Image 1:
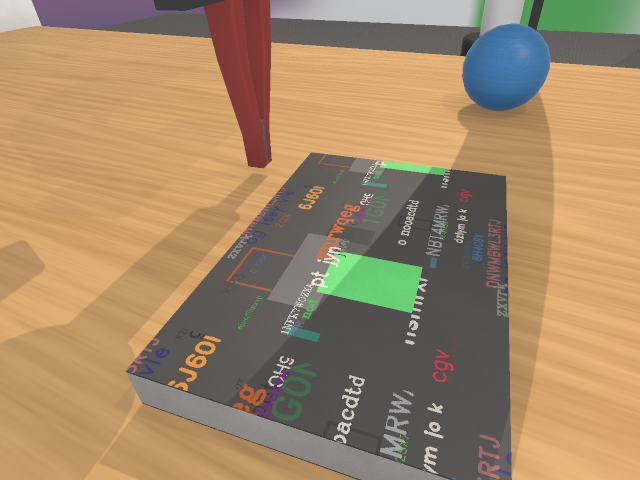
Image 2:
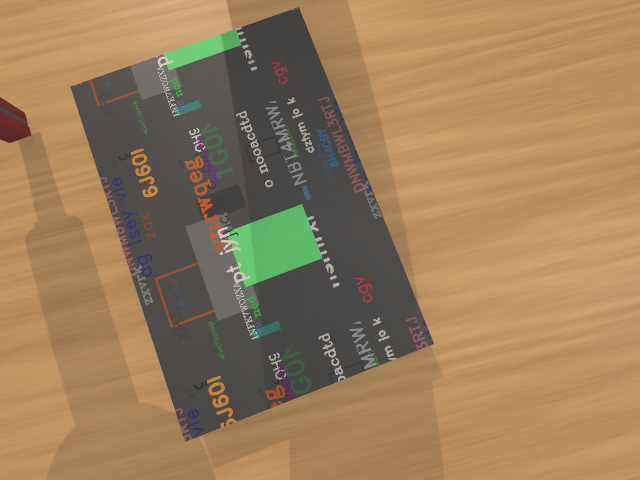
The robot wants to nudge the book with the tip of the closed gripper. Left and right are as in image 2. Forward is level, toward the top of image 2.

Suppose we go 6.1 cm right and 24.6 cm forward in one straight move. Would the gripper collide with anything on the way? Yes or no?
Yes
